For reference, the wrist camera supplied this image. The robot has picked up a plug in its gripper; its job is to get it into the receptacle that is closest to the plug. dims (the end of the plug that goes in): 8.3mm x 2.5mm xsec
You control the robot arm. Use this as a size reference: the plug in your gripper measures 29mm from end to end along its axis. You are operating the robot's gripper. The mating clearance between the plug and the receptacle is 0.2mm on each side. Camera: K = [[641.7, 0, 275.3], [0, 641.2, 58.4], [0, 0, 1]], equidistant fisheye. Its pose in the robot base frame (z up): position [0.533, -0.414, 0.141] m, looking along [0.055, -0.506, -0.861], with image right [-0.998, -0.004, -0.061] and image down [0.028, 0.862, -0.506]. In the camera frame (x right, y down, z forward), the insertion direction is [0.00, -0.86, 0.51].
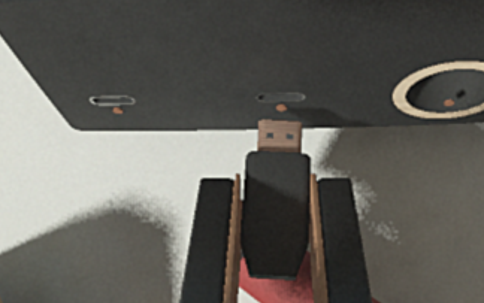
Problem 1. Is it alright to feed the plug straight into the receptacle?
No. Tilt the plug's tail end 2.8° right, pivoting on its tip. Turn it 3.5° counterclockwise, as seen from its tail end. Then guide it straight in.
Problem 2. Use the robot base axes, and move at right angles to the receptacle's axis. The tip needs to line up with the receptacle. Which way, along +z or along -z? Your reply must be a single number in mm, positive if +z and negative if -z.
0.0
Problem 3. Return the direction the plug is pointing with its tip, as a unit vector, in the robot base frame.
[-0.05, -1.00, 0.02]
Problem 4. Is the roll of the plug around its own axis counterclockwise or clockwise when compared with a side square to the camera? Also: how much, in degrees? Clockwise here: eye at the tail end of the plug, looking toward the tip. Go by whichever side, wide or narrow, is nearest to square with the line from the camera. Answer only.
0.9° counterclockwise
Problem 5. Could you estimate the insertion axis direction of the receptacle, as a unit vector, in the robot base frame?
[0.00, -1.00, 0.00]
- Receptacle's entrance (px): (280, 97)
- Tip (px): (280, 122)
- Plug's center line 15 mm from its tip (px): (276, 198)
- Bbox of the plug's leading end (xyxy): [258, 119, 302, 125]
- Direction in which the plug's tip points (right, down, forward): [0.05, -0.87, 0.48]
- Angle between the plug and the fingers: 36.8°
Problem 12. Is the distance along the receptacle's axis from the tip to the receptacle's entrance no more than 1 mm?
No
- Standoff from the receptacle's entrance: 5.3 mm
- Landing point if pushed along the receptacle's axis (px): (280, 97)
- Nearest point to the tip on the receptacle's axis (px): (280, 122)
